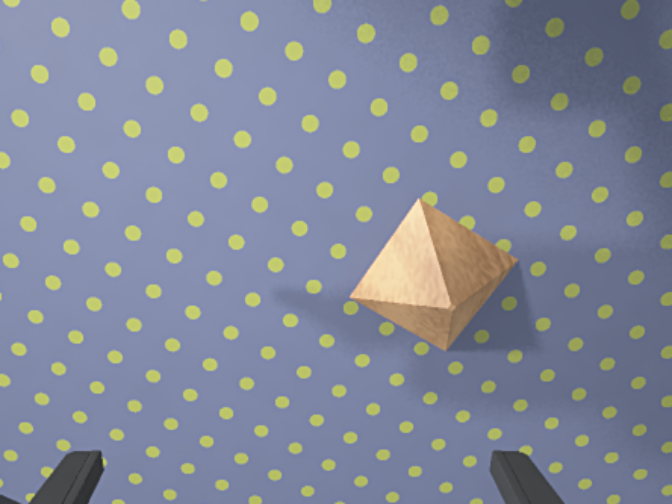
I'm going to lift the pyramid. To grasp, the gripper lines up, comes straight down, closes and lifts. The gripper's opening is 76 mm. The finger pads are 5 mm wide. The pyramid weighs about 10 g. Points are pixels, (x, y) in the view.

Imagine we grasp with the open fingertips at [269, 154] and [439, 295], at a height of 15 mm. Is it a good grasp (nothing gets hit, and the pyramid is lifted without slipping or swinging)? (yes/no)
no
